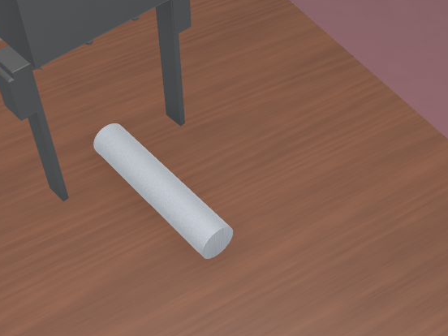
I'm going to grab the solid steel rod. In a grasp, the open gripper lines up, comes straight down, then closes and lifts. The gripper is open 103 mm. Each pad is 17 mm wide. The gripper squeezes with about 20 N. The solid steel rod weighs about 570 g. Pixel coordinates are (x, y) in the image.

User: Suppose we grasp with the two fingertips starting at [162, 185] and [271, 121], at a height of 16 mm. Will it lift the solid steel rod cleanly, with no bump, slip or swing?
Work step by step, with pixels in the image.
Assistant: Way in: a finger hits the solid steel rod at [152, 169].
Answer: No
